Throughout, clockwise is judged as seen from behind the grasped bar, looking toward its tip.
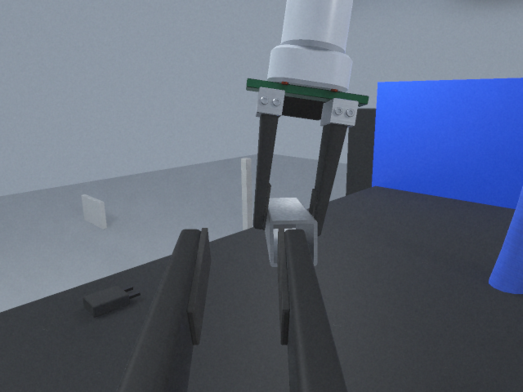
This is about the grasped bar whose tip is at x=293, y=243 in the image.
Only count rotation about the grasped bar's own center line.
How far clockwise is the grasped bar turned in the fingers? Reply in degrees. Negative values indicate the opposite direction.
9
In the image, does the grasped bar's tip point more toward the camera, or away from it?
Toward
